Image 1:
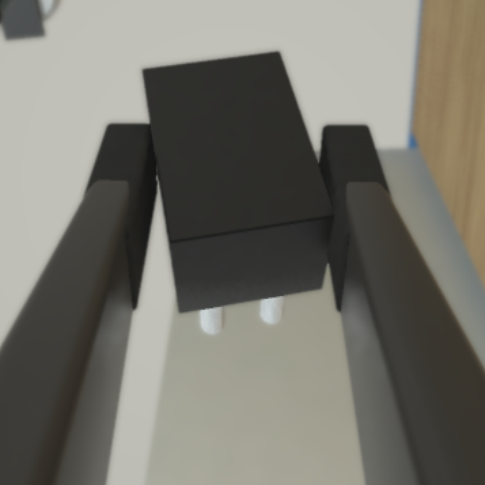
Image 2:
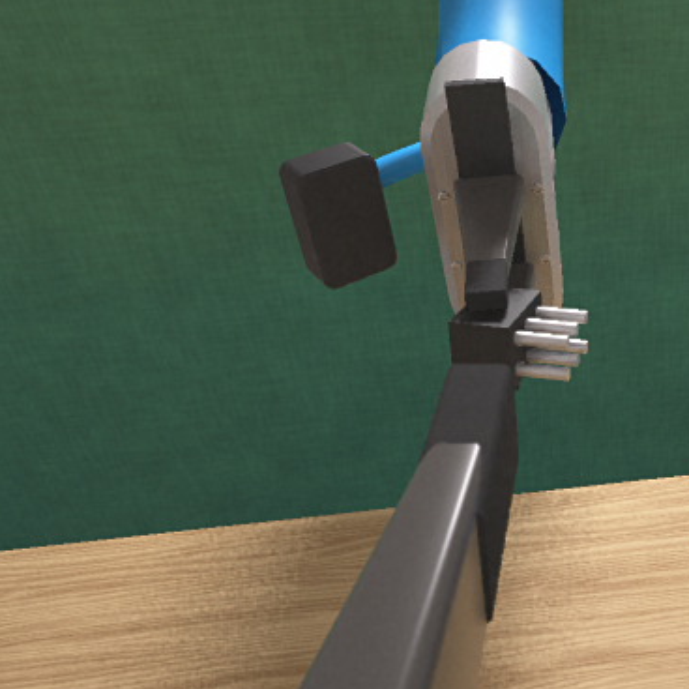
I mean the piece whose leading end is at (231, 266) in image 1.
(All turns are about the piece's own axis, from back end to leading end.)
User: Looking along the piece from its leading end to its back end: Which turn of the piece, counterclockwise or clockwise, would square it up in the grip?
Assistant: counterclockwise
